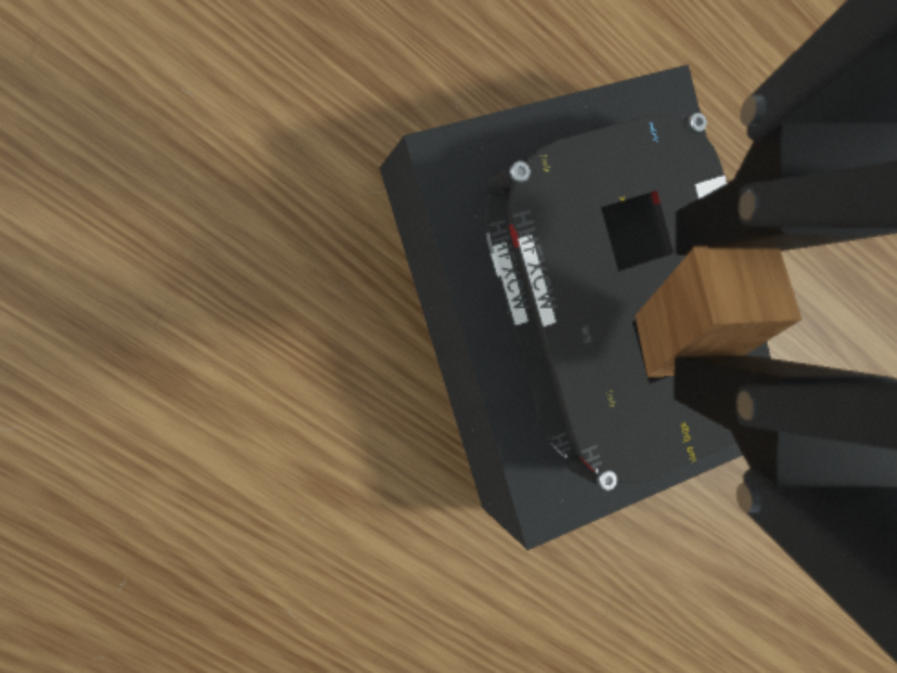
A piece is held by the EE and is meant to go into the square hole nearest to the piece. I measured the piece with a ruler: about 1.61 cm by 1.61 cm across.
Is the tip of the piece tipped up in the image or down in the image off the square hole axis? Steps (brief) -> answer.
Tip at [674, 343]
30 mm back along its center line: [731, 295]
If it were straight, that would be at [778, 352]
The difference has a component of 53.7 px up in the image
At about 5.05 px/mm, that's 53.7 / 5.05 = 10.6 mm
Its tail end leans asin(10.6 / 30) = 21° that way, so its tip points down in the image
Answer: down

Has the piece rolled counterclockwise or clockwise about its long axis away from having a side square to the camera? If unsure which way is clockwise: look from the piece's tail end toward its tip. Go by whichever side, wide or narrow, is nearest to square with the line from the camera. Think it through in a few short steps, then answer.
Across its tip, its midline runs from [667, 313] to [681, 375]
Square to the camera, that would run from [649, 320] to [699, 368]
So it's rolled about 36° clockwise
Answer: clockwise

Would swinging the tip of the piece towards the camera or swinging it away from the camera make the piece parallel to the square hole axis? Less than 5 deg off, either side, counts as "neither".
towards

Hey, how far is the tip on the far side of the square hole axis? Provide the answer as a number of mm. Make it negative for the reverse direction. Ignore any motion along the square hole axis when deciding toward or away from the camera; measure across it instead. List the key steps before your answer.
Tip at [674, 343], square hole at [668, 342]
Gap along the axis ≈ 13.4 mm
Pushed straight in, it lands at [640, 341]
Its miss has a component of 28.0 px towards the camera
Scale that way ≈ 3.21 px/mm
Offset = 28.0 / 3.21 = 8.7 mm
Answer: -8.7

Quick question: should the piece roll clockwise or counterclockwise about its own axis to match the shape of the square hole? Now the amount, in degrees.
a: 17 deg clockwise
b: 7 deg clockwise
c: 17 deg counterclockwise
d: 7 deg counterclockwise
c

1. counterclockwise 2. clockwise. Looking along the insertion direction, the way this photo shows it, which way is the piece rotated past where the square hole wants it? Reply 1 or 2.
2
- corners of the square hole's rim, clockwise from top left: [632, 321], [686, 301], [703, 363], [649, 384]
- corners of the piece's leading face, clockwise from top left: [635, 315], [699, 312], [714, 373], [647, 376]
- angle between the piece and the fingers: 23 deg
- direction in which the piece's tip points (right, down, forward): [0.05, 0.37, 0.93]
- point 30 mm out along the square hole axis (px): [758, 350]
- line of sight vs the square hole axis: 38 deg
